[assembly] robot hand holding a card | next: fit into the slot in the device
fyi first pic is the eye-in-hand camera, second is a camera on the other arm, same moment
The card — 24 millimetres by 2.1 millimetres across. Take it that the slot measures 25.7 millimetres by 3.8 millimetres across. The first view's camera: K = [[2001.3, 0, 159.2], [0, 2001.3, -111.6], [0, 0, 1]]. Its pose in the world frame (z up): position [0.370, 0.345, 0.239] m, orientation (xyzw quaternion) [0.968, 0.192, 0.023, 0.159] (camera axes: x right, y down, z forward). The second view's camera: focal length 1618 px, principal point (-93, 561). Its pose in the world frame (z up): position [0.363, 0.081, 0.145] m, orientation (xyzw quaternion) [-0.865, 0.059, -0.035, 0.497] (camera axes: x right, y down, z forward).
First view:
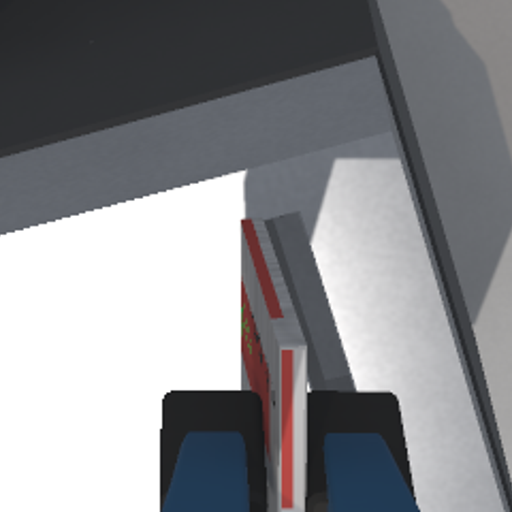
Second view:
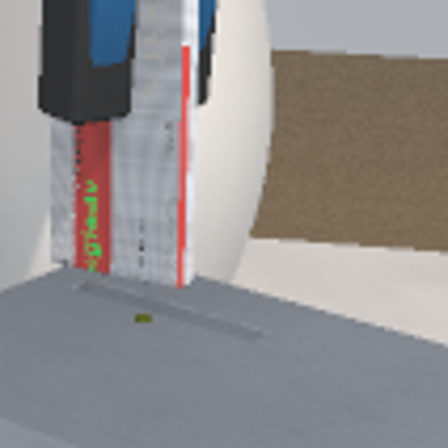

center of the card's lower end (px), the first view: (251, 344)
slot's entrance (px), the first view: (316, 336)
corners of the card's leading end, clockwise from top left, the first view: (239, 217), (262, 217), (262, 469), (239, 469)
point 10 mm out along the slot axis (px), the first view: (322, 395)
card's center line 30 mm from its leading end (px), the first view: (289, 488)
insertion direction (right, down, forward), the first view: [0.02, -0.32, 0.95]
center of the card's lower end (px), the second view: (117, 274)
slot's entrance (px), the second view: (167, 308)
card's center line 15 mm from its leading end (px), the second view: (119, 144)
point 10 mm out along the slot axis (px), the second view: (174, 228)
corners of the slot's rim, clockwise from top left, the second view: (72, 287), (91, 279), (268, 332), (250, 341)
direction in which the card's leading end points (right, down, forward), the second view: [0.03, 0.94, 0.33]
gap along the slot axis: 4.9 mm
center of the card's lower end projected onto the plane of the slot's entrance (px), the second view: (115, 313)
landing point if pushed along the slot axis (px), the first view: (249, 317)
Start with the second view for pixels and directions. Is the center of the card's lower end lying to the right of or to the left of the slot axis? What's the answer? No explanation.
left
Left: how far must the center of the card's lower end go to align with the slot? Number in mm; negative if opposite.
-6.1
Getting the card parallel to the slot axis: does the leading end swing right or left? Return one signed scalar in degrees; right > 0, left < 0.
-3
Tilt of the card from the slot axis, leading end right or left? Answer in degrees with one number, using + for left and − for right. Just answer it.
-3
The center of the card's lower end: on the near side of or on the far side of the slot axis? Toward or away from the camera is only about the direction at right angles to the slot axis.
near side
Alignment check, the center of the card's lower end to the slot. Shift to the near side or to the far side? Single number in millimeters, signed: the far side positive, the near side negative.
+2.4
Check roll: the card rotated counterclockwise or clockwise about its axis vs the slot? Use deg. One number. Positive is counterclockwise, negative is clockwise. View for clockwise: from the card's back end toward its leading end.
-17
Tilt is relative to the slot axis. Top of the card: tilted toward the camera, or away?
Away
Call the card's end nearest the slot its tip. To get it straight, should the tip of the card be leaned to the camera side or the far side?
Lean it 11° to the far side.
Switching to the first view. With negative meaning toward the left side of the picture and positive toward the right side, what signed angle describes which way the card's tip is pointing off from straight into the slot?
-5°
